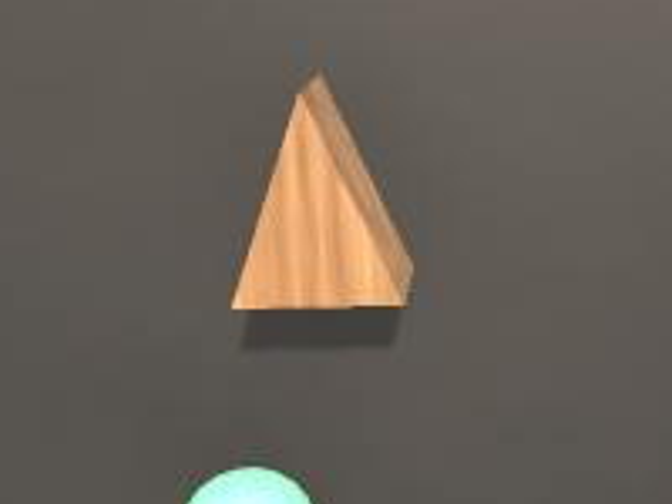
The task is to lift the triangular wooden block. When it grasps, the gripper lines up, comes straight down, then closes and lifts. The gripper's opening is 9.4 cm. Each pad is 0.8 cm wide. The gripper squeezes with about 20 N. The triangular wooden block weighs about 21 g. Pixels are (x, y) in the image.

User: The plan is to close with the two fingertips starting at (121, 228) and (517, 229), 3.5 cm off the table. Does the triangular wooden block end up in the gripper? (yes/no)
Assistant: no
